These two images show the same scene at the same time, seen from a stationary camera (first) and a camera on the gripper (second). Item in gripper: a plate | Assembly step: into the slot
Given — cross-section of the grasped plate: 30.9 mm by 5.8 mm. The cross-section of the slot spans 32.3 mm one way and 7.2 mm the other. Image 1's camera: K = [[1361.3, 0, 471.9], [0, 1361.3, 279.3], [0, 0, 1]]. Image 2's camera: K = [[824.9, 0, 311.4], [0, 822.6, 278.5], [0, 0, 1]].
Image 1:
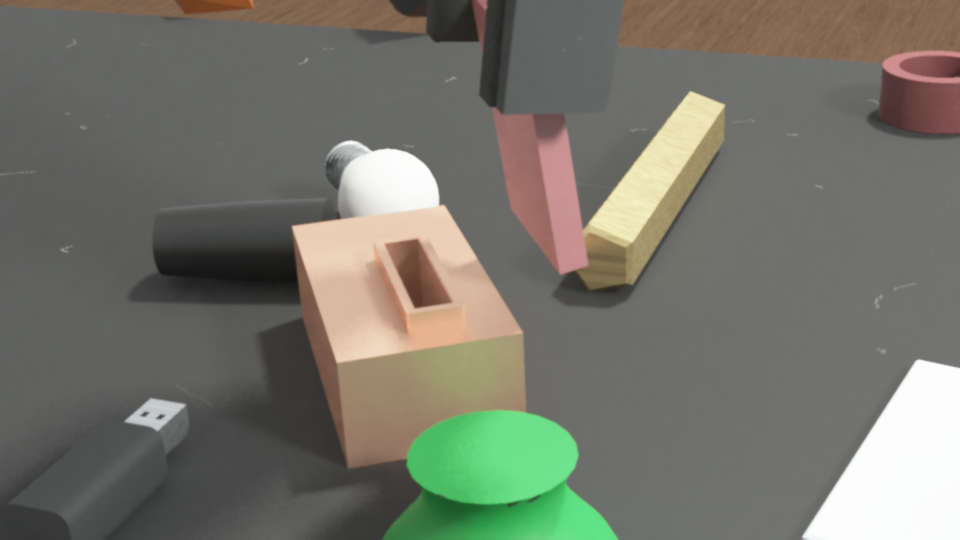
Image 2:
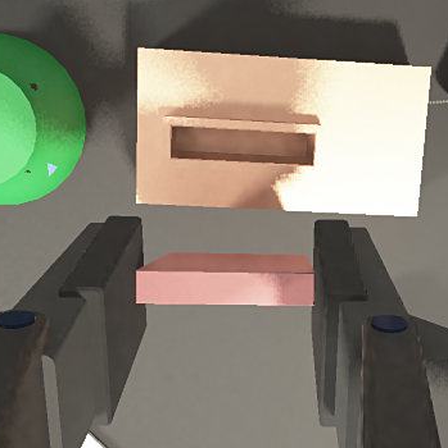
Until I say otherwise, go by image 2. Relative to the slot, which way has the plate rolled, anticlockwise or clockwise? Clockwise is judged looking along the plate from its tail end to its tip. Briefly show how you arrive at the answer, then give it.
Across its tip, its midline runs from [170, 265] to [305, 267]
Matched to the slot, that would run from [170, 262] to [305, 269]
So it's rolled about 2° anticlockwise
Answer: Anticlockwise
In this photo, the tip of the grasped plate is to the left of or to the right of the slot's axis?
Left
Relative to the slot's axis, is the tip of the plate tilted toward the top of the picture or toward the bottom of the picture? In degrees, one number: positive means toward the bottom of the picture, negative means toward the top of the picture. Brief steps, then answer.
Tip at [238, 266]
30 mm back along its center line: [231, 278]
If it were straight, that would be at [239, 301]
The difference has a component of 22.3 px toward the top of the picture
At about 4.96 px/mm, that's 22.3 / 4.96 = 4.5 mm
Its tail end leans asin(4.5 / 30) = 9° that way, so its tip points toward the bottom of the picture
Answer: 9
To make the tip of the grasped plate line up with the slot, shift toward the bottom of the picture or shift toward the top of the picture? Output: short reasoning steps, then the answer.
Tip at [238, 266], slot at [243, 146]
Gap along the axis ≈ 3.2 mm
Pushed straight in, it lands at [238, 262]
Its miss has a component of 116.8 px toward the bottom of the picture
Scale that way ≈ 4.31 px/mm
Offset = 116.8 / 4.31 = 27.1 mm
Answer: Up
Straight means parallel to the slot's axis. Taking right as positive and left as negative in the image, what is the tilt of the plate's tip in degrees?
3°
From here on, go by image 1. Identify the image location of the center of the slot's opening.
[416, 270]
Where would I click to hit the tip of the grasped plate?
[547, 236]
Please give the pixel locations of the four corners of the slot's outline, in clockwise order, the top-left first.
[383, 242], [417, 237], [452, 302], [415, 308]
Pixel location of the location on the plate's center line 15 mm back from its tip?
[536, 170]
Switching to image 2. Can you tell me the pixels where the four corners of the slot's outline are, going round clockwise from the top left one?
[171, 125], [315, 134], [313, 165], [170, 158]
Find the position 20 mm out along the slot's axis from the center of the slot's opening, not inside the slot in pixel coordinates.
[244, 154]
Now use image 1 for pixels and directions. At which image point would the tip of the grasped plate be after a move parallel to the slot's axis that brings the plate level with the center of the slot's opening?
[548, 251]
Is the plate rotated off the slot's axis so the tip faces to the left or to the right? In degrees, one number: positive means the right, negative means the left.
7
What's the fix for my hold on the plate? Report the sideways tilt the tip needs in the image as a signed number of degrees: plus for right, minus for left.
-7°
